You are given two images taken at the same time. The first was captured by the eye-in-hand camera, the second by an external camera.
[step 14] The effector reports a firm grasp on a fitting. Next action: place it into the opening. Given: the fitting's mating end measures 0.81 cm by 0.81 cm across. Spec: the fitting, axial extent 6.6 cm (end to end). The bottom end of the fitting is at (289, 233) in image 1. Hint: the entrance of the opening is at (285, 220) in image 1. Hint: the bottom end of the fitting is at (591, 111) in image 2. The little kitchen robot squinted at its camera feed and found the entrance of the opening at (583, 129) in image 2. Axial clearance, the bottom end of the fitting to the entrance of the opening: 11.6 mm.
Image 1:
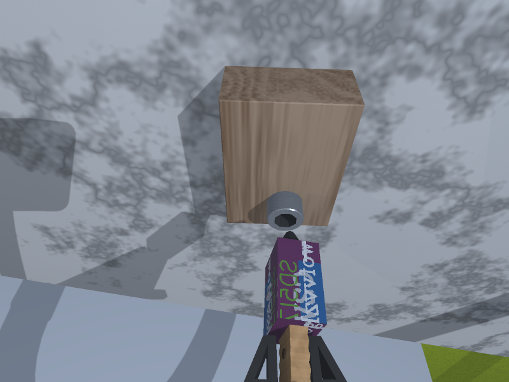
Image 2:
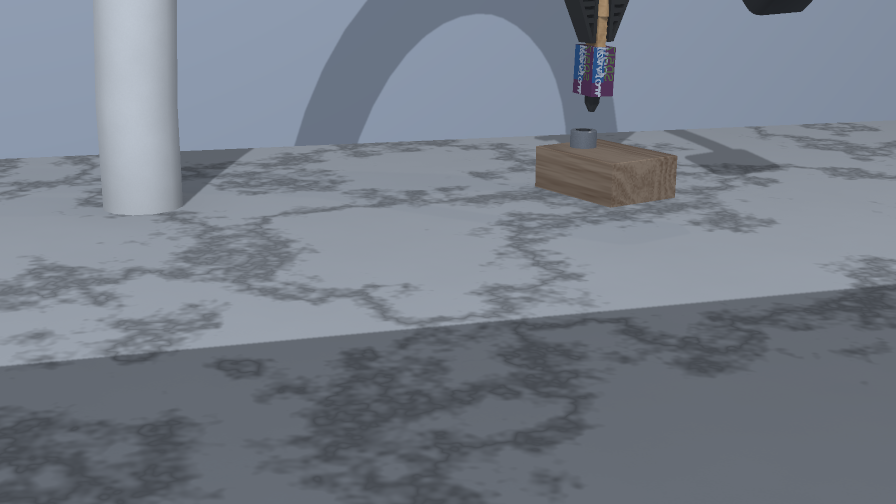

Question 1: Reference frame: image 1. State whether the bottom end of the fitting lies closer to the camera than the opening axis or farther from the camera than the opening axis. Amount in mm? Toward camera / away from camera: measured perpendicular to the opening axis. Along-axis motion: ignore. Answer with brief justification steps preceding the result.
Image 1: tip at (289, 233), opening at (285, 220)
Image 2: tip at (591, 111), opening at (583, 129)
Let g be the gap along the axis, d the offset away from image 1's camera, and s the offset to the right in image 1
s ≈ 1.6 mm
In image 1 it looks 5.1 mm out along the axis: 0.79 g + 0.61 d = 5.1
In image 2 it looks 3.9 mm across the axis (right is positive): -0.74 d - 0.67 s = 3.9
Solving: g = 11.6 mm, d = -6.7 mm
Answer: closer, 6.7 mm
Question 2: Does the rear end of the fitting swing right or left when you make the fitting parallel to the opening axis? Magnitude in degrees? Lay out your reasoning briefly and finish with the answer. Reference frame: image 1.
Tip at (289, 233)
30 mm back along its center line: (292, 309)
If it were straight, that would be at (293, 310)
The difference has a component of 1.7 px left
At about 3.12 px/mm, that's 1.7 / 3.12 = 0.5 mm
Its rear end leans asin(0.5 / 30) = 1° that way, so its tip points right
Answer: right, 1°
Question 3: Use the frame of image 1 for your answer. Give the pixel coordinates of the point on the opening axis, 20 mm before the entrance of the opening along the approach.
(287, 262)
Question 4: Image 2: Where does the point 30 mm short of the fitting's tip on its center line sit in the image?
(594, 59)
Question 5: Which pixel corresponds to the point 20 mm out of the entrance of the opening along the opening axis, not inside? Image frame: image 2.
(585, 95)
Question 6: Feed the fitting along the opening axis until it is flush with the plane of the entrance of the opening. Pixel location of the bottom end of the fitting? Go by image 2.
(590, 131)
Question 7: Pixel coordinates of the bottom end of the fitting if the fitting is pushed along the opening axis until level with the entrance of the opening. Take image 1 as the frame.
(288, 210)
